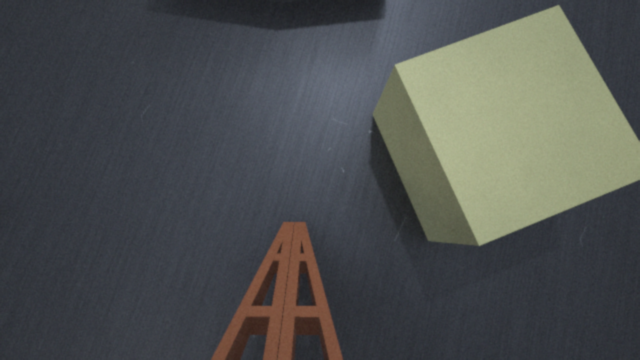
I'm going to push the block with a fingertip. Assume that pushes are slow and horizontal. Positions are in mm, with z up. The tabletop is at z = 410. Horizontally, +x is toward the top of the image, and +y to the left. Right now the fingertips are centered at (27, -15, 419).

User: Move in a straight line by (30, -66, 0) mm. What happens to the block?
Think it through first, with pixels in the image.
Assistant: The push goes from (294, 225) to (455, 153).
In the image, it goes mostly right.
The center of mass is at (485, 137). Projected to the push's height, it's at (470, 146).
The push's line passes through the center of mass.
Pushing right, through the center of mass, slides it with almost no turn.
Answer: It slides along with almost no turn.
